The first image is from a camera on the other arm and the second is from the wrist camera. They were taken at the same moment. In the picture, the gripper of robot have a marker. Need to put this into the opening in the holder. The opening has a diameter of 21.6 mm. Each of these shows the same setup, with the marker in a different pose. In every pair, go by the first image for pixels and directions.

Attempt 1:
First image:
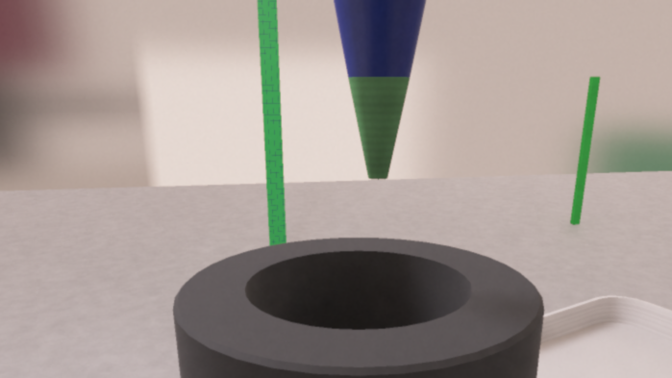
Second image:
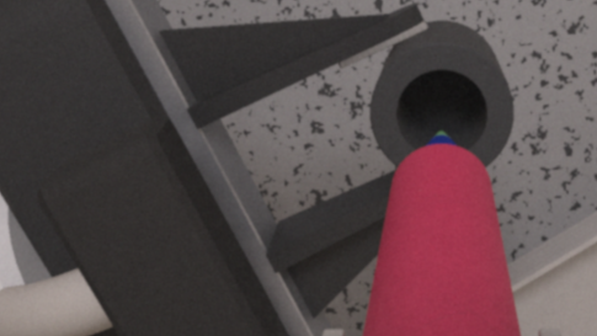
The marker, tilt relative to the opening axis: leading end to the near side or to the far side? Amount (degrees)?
0 degrees

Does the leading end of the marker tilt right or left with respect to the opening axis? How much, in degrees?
0 degrees

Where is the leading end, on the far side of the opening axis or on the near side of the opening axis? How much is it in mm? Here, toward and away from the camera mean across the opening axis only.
Near side, 0.9 mm

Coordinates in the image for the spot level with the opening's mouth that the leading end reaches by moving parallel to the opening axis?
(376, 285)

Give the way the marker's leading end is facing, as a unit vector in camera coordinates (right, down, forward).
[0.00, 0.95, 0.30]

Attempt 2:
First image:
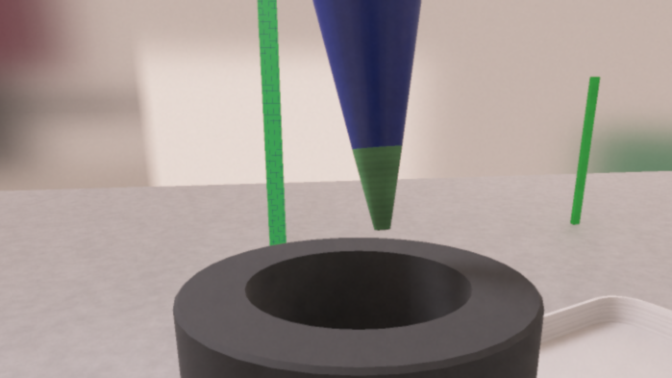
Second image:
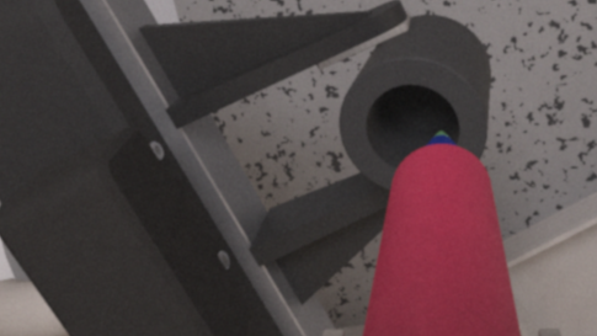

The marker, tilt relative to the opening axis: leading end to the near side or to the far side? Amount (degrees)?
Near side, 7 degrees

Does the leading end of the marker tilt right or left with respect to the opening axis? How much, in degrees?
Right, 4 degrees

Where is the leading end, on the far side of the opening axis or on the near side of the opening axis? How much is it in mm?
Far side, 6.5 mm

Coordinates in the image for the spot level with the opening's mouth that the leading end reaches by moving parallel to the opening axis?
(381, 262)

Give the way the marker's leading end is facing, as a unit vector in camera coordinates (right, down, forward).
[0.07, 0.98, 0.17]

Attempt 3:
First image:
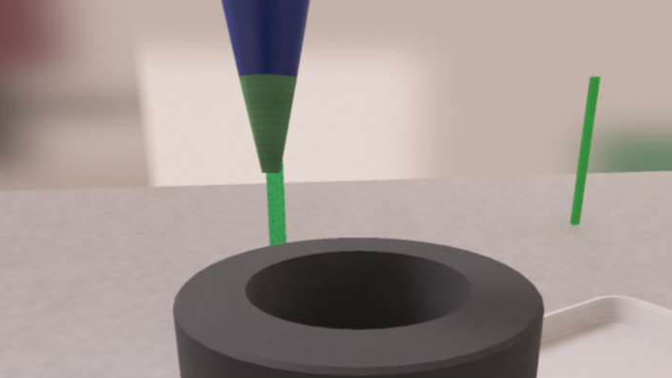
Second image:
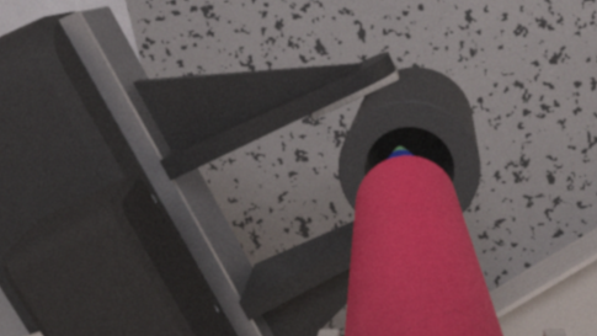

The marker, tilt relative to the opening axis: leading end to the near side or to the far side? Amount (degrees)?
Near side, 6 degrees

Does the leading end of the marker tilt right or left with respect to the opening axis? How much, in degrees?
Left, 1 degree

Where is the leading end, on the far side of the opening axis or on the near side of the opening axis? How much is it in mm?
Far side, 2.6 mm

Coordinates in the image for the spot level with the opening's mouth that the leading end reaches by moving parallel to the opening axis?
(276, 275)

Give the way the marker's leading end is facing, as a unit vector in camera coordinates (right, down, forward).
[0.00, 0.98, 0.20]

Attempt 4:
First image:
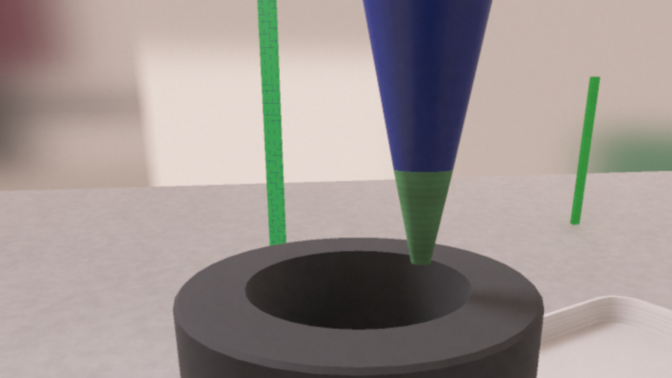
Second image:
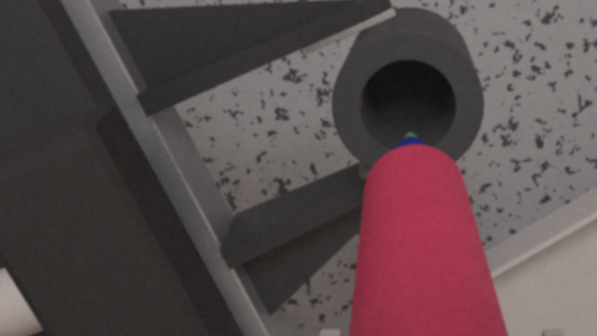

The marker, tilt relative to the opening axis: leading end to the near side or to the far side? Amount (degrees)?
Near side, 2 degrees

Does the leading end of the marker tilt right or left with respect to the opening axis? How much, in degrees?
Right, 1 degree

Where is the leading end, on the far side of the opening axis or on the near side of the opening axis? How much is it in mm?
Near side, 1.6 mm

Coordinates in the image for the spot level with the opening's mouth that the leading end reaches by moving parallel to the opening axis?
(420, 289)

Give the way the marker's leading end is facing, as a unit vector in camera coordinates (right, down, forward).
[0.01, 0.97, 0.26]

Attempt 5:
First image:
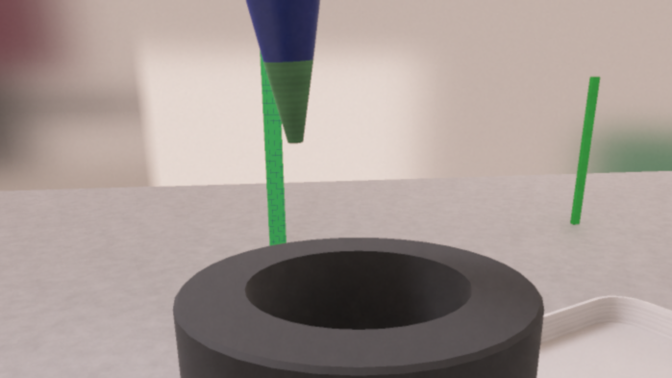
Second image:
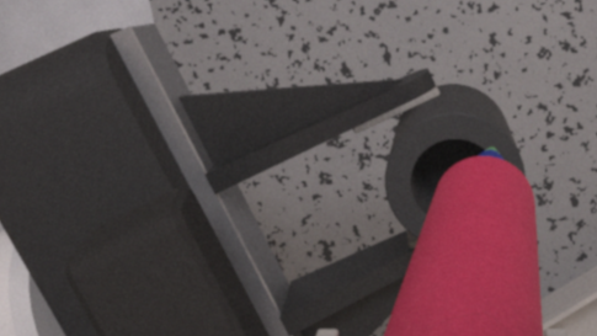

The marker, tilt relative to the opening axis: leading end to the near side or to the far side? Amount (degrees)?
Far side, 6 degrees

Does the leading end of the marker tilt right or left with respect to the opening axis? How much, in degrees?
Right, 3 degrees

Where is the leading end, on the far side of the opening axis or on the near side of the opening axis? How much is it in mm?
Far side, 12.3 mm

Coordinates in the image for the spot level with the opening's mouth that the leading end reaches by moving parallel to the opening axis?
(299, 248)

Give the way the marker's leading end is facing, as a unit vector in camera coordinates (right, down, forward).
[0.04, 0.92, 0.40]

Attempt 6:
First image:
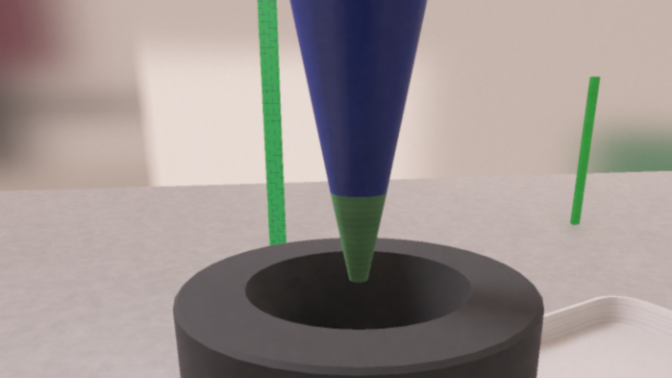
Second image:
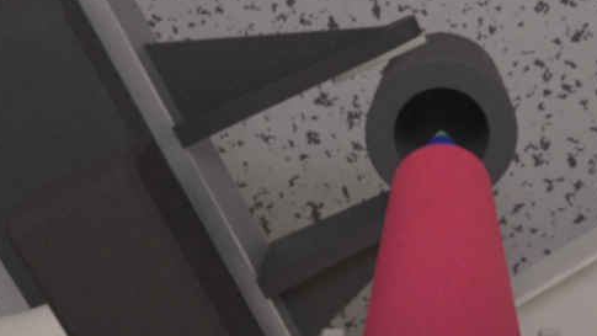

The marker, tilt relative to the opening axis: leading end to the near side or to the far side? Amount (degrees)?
0 degrees

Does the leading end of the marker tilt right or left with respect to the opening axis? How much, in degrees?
0 degrees

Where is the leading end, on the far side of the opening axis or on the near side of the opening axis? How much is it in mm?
0.0 mm

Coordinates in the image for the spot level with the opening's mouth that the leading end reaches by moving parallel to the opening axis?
(358, 282)

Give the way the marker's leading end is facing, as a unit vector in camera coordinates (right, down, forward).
[0.00, 0.95, 0.30]
